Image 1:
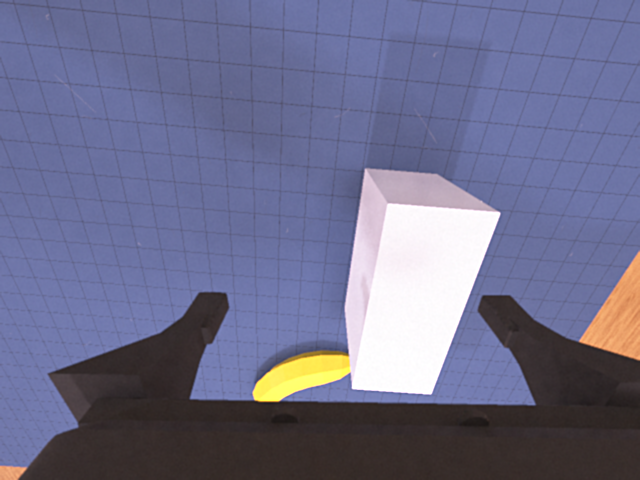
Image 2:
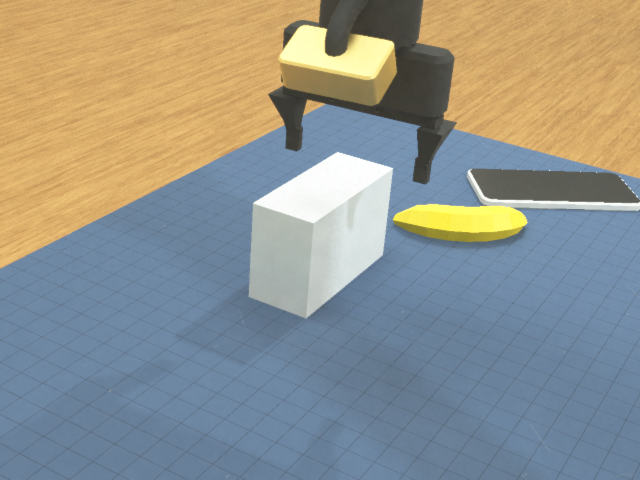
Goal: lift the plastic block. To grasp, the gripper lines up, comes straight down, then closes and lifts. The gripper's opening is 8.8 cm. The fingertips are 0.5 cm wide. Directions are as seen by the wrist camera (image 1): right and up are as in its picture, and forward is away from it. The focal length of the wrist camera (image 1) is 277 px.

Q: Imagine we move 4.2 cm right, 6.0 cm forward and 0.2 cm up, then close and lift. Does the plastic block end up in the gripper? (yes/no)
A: yes
